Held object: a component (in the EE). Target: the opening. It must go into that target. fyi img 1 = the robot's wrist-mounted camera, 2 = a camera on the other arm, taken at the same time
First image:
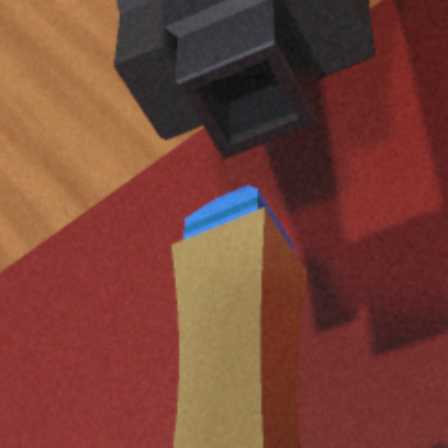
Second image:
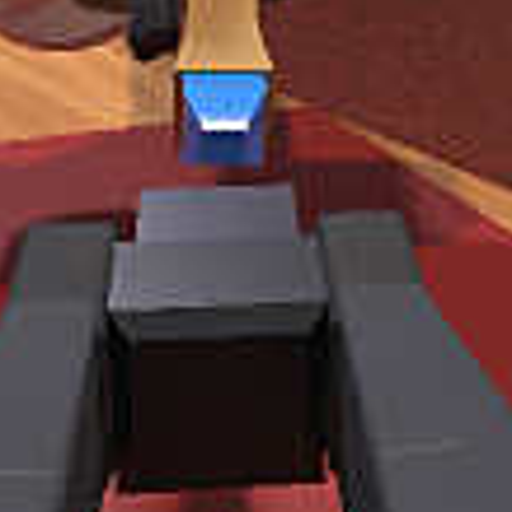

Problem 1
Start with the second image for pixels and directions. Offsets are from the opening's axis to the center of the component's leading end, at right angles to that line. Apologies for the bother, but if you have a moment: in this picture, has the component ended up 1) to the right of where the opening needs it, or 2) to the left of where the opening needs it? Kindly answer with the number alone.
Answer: 1
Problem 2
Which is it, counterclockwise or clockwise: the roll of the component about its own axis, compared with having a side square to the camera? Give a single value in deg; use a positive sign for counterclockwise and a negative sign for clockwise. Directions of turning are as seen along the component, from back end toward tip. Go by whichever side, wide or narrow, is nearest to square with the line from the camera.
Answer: 2.5
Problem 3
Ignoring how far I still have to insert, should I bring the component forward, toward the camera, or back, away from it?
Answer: I should bring it back.
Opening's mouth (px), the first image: [248, 103]
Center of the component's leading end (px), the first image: [240, 205]
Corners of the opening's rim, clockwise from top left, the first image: [196, 88], [266, 59], [298, 118], [230, 145]
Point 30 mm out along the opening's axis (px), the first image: [249, 243]
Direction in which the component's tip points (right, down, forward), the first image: [0.01, -0.70, 0.71]
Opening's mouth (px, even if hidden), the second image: [217, 251]
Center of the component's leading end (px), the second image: [223, 147]
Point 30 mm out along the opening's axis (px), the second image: [216, 127]
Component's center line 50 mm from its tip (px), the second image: [220, 4]
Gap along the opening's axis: 22.8 mm
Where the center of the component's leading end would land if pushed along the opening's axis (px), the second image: [226, 245]
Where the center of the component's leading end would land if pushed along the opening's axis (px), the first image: [240, 102]
